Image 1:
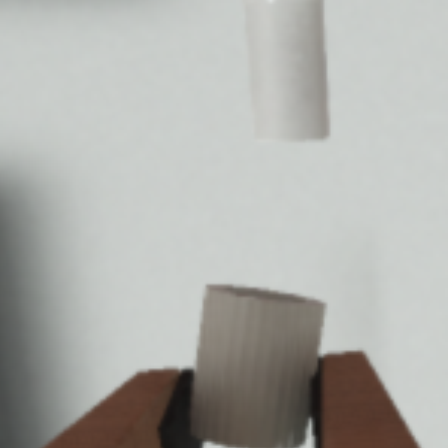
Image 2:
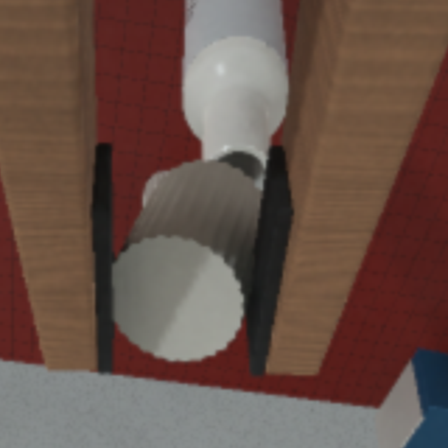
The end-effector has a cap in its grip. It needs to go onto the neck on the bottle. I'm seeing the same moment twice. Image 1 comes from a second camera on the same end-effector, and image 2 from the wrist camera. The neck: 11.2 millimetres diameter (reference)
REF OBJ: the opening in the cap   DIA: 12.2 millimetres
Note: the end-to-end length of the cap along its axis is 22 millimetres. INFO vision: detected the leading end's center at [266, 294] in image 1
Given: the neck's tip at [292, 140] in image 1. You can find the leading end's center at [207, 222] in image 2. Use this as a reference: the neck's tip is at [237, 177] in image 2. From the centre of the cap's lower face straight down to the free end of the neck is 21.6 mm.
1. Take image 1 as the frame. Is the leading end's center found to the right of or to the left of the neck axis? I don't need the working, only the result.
Left
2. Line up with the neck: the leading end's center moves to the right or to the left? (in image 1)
Right
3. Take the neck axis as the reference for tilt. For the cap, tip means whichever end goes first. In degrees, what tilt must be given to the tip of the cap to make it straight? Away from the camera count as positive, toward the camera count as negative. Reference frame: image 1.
-6.7°
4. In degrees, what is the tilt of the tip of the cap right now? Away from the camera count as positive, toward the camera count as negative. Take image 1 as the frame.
+6.7°
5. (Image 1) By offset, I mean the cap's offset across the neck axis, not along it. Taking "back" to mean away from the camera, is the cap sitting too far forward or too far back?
too far forward
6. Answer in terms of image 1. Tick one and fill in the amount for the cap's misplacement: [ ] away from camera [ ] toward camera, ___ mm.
Toward camera, 6.1 mm
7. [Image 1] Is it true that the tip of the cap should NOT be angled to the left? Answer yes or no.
no
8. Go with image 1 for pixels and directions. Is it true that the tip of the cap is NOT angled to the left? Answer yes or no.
yes
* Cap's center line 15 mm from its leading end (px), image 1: [252, 393]
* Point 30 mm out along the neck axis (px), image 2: [240, 297]
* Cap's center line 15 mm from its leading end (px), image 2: [185, 275]
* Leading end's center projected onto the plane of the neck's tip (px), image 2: [208, 139]
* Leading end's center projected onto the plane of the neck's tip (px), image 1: [254, 143]
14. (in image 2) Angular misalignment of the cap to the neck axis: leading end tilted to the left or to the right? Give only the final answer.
Right
